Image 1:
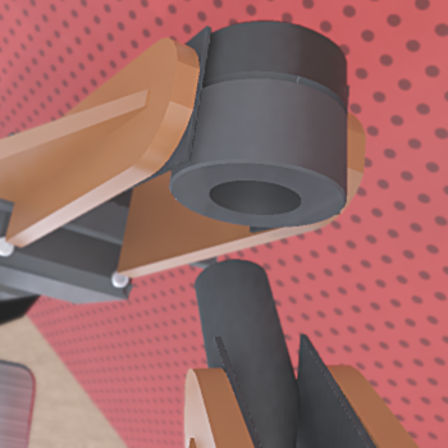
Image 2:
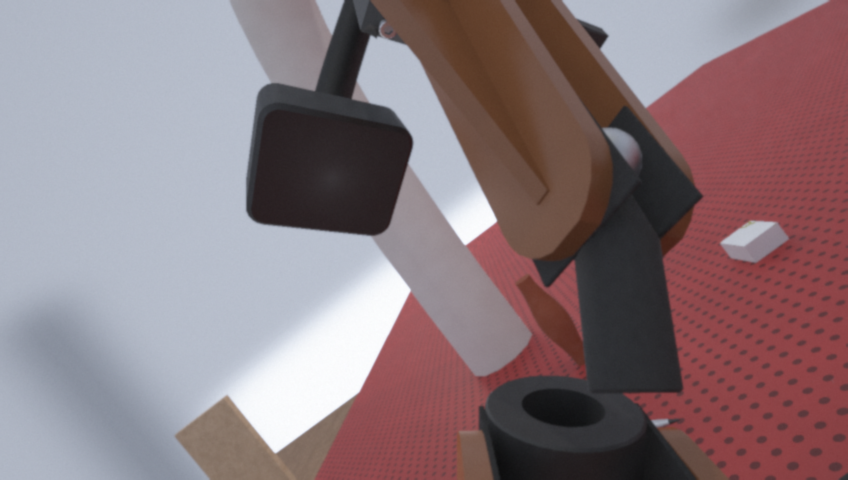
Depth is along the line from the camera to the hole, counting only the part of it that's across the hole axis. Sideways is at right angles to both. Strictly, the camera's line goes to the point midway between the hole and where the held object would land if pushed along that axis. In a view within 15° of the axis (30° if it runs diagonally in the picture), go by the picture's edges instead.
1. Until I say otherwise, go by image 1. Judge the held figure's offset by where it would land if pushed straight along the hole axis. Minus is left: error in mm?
-3 mm
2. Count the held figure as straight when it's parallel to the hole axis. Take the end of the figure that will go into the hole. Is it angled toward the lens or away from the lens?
Away from the lens
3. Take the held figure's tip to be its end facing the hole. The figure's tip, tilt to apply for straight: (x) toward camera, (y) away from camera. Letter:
x
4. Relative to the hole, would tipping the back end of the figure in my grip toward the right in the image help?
No
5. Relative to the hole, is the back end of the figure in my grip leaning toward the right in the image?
Yes
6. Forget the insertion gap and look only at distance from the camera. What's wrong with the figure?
Too far from the camera.
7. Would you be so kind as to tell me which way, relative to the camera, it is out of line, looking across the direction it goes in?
Away from the camera
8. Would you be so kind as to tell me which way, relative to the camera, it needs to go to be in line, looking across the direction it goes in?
Toward the camera
